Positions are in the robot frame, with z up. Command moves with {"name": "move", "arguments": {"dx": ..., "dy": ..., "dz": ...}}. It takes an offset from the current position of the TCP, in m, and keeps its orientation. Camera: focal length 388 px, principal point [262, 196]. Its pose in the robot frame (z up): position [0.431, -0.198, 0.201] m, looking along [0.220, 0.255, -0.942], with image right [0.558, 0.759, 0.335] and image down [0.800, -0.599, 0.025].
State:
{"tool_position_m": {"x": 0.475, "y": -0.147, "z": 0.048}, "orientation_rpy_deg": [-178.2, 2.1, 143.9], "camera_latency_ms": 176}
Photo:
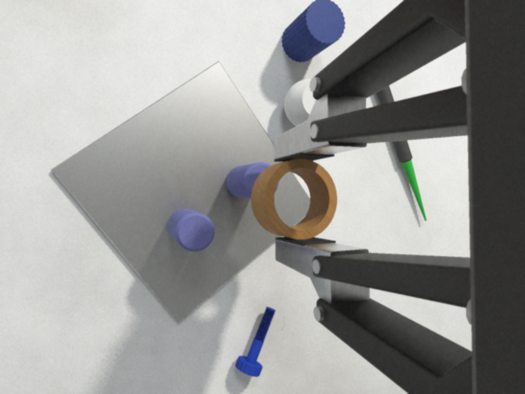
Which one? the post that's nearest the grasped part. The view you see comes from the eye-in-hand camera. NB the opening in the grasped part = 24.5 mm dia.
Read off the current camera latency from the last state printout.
176 ms
